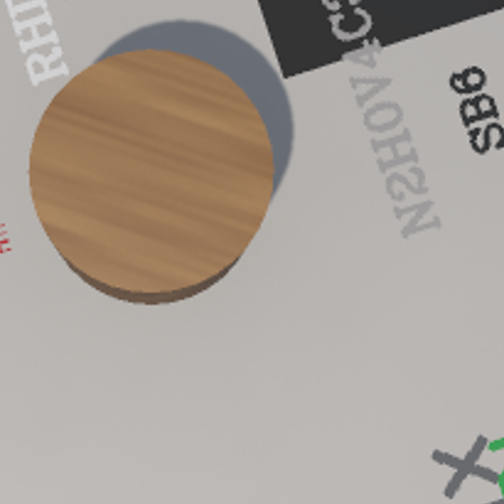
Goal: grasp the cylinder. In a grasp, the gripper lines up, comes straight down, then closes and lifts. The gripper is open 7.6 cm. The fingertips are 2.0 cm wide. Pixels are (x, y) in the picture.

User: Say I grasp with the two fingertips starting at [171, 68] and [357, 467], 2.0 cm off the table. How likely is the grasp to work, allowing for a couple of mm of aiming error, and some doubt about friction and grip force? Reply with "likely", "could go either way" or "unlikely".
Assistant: unlikely
